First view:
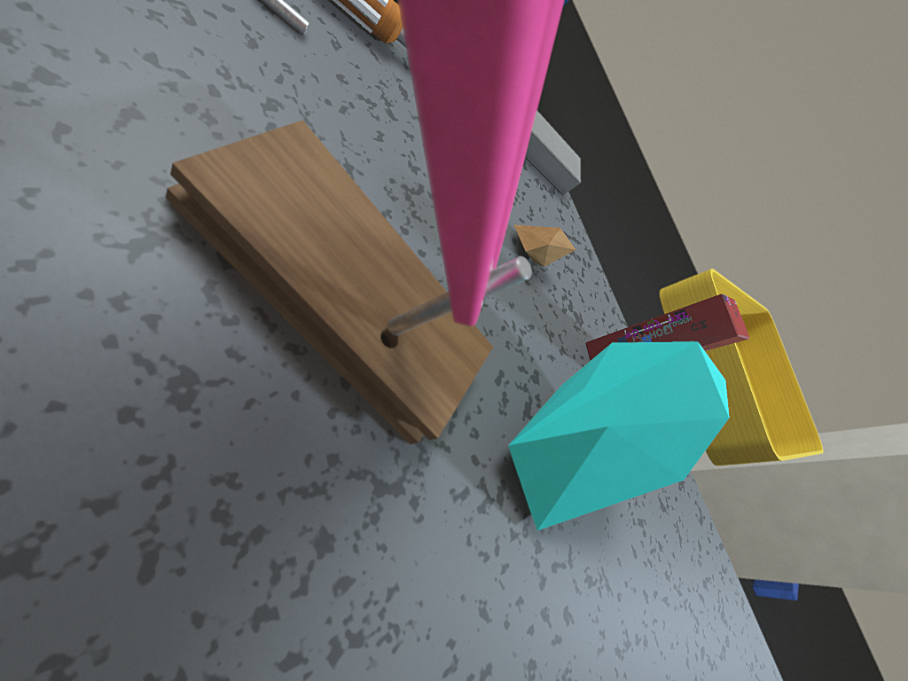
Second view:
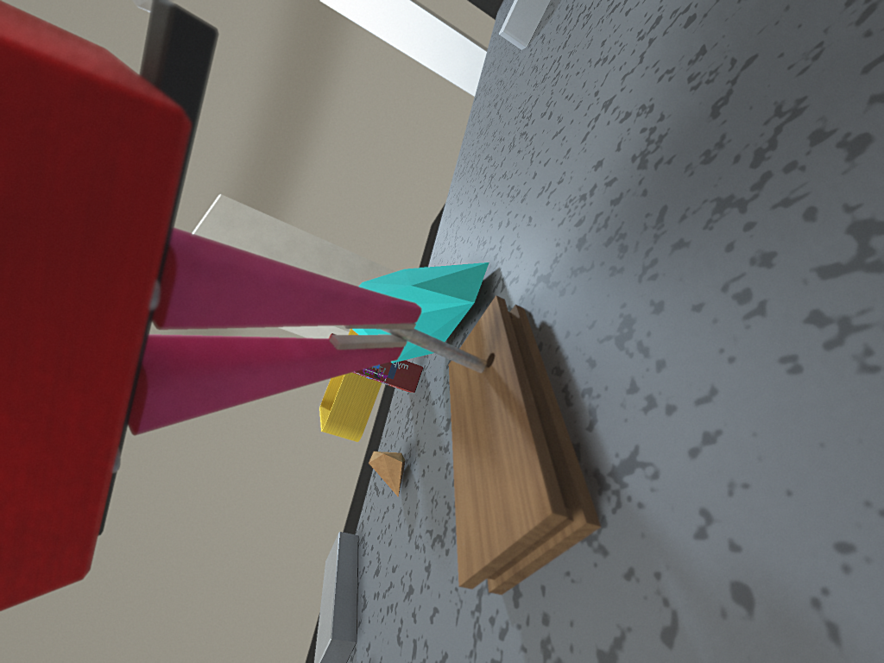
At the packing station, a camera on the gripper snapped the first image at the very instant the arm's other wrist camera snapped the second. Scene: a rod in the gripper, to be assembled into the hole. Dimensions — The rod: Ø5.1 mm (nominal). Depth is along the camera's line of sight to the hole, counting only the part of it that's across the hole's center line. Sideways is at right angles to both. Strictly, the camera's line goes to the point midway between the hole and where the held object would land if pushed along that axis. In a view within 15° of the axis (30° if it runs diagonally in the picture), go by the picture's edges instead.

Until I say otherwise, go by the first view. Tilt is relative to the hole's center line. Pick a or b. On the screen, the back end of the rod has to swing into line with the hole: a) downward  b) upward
b
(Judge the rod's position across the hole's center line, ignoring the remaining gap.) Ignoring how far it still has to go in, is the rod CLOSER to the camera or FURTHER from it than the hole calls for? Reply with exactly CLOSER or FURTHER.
FURTHER
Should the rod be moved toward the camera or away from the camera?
toward the camera
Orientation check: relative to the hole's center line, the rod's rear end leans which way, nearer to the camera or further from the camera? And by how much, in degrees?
2.3° further
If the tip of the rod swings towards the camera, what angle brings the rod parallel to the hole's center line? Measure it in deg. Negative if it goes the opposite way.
-2.3
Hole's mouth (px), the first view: x=389, y=338
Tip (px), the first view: x=394, y=327
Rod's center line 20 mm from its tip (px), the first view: x=441, y=305
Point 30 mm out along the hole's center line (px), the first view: x=455, y=297
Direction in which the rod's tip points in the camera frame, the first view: [-0.71, 0.25, 0.66]
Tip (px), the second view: x=483, y=367
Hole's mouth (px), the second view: x=490, y=360
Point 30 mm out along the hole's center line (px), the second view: x=416, y=330
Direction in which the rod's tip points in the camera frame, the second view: [0.89, 0.40, 0.20]
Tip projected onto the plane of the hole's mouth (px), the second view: x=486, y=368
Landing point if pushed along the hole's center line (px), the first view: x=392, y=328
